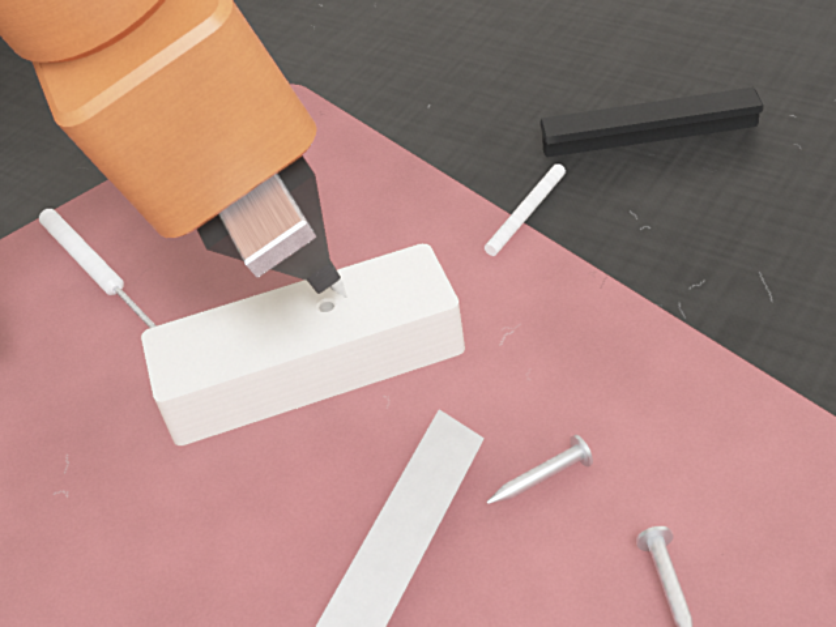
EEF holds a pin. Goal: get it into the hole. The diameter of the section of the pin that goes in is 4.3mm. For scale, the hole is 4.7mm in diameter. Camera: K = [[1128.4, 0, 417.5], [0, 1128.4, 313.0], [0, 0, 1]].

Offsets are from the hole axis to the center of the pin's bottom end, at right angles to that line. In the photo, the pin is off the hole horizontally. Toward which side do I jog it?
The left side
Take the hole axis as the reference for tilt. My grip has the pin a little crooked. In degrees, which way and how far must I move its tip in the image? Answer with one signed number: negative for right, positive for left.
17°
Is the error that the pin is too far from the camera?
Yes
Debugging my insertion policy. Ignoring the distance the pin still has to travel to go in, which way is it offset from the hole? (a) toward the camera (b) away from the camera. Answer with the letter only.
b
